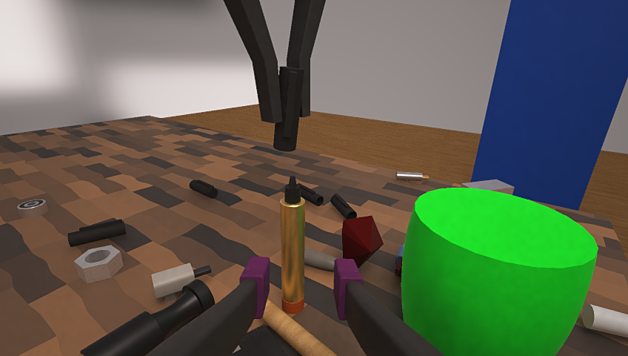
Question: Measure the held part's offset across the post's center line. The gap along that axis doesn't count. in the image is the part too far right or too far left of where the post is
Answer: too far left

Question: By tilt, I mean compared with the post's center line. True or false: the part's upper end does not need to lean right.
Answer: true
